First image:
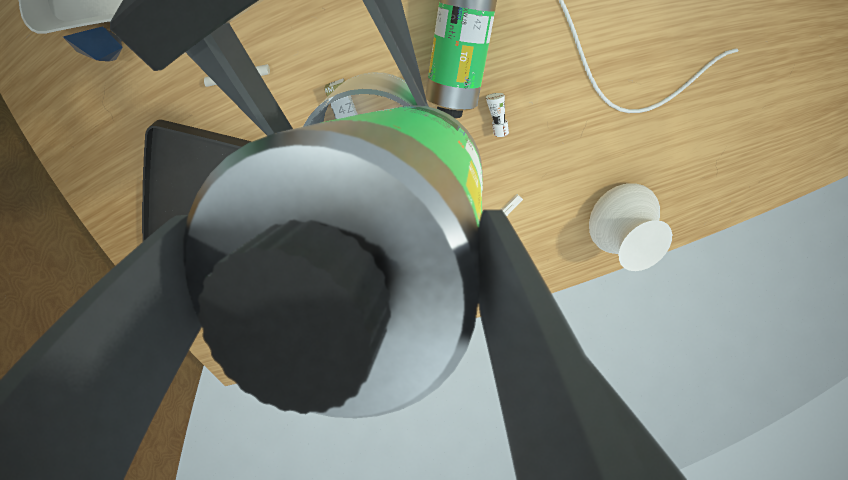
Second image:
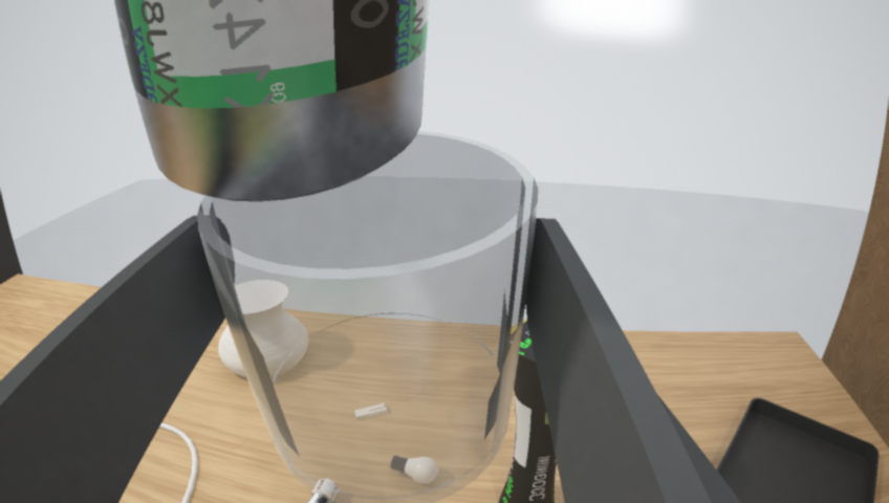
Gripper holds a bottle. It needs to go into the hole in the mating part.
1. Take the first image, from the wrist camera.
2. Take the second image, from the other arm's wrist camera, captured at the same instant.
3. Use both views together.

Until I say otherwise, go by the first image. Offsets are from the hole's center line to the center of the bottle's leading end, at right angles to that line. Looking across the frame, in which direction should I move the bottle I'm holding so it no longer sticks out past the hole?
To the left.

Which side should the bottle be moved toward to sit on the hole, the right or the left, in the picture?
left

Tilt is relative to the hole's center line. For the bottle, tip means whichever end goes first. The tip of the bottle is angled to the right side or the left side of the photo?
It is angled to the right side.

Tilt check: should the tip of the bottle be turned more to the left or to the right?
left

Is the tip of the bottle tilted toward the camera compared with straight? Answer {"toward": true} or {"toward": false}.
{"toward": false}

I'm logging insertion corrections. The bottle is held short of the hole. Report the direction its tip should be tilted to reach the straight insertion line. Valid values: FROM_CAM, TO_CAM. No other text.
TO_CAM

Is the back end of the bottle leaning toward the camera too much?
Yes
